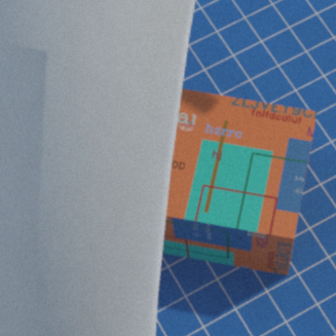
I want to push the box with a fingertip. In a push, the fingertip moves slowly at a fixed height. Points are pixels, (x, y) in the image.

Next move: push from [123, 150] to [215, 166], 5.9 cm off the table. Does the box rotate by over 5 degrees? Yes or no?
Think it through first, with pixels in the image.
In the image, it goes mostly right.
The center of mass is at [229, 183]. Projected to the push's height, it's at [229, 169].
The push's line passes through the center of mass.
Pushing right, through the center of mass, slides it with almost no turn.
Answer: No
